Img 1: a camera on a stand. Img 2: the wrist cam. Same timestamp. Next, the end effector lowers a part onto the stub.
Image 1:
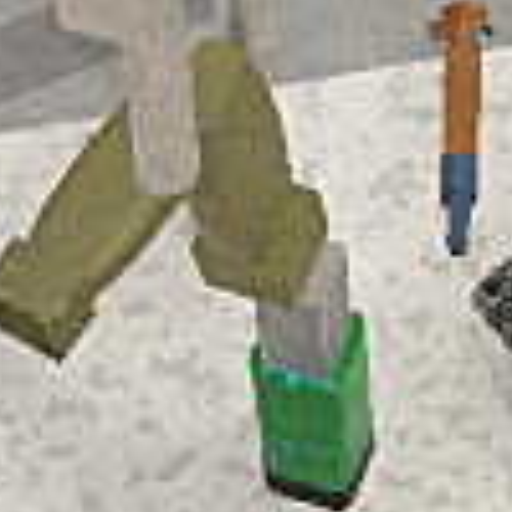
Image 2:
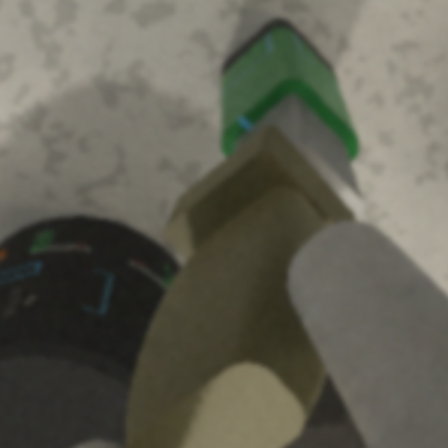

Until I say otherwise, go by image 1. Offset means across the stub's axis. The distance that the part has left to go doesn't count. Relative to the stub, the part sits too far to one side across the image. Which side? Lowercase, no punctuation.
left

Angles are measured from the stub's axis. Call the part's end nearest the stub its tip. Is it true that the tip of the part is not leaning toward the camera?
Yes

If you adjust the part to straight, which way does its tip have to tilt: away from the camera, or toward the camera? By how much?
Toward the camera, 2 degrees

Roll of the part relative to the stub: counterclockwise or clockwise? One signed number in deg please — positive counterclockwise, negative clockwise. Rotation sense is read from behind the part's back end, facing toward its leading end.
-2

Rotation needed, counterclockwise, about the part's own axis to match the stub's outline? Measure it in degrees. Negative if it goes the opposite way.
2

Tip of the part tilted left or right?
Right

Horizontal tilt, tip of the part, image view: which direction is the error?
Right
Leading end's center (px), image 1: (266, 253)
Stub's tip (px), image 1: (299, 266)
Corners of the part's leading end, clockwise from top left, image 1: (239, 196), (332, 223), (295, 312), (200, 284)
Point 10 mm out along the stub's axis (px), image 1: (296, 241)
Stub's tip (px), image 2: (300, 204)
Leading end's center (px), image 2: (265, 209)
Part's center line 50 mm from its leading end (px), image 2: (231, 360)
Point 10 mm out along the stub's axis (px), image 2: (304, 228)
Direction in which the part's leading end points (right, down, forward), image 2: [0.19, -0.28, 0.94]
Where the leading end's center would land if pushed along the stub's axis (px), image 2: (264, 193)
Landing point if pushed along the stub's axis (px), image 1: (268, 271)

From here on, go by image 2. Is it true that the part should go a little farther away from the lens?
Yes

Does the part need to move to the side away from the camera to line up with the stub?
Yes
